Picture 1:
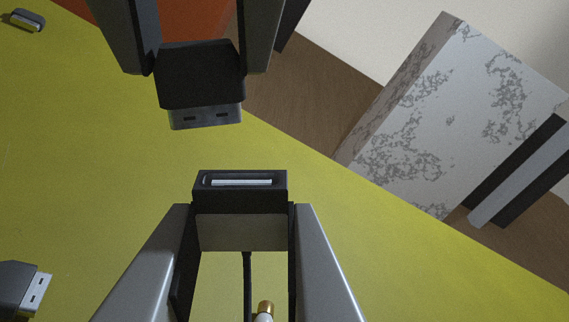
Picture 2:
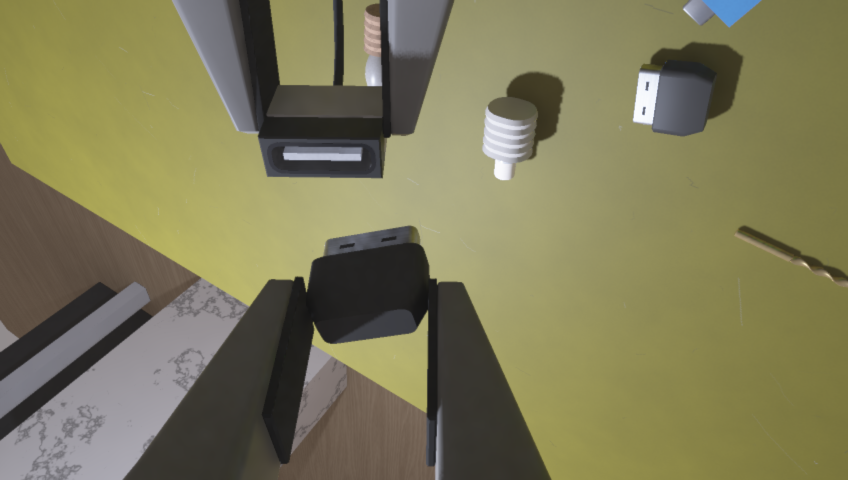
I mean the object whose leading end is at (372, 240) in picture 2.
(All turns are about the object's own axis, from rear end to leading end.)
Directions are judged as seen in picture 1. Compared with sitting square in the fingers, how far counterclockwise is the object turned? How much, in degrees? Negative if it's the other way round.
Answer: 13

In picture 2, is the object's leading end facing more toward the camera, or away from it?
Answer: Away
